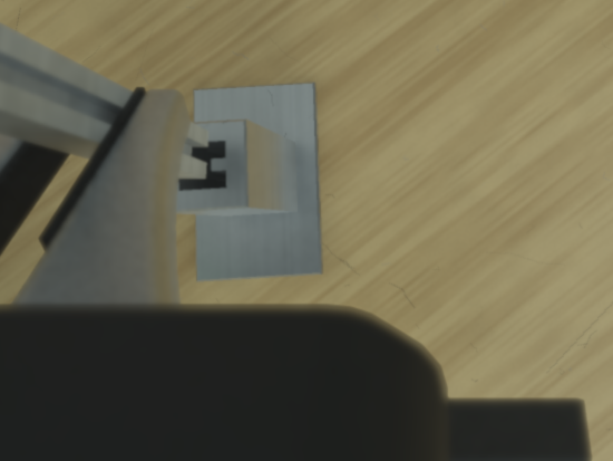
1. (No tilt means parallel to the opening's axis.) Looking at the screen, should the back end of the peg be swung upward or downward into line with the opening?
downward

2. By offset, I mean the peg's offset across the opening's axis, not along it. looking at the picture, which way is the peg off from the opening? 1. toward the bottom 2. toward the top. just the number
2

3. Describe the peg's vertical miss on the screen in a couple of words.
Too far up

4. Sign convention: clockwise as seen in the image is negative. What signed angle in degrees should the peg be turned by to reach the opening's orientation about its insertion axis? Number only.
3

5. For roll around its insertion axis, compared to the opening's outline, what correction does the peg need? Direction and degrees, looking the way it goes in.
Counterclockwise 3°
